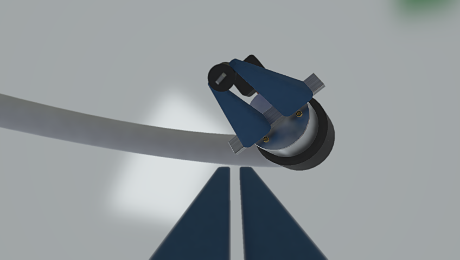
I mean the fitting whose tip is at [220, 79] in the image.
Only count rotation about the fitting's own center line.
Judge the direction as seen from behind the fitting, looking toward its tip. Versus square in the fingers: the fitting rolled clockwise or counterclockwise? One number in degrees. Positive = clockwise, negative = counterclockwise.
+7.1
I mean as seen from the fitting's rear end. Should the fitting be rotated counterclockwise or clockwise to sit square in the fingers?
counterclockwise
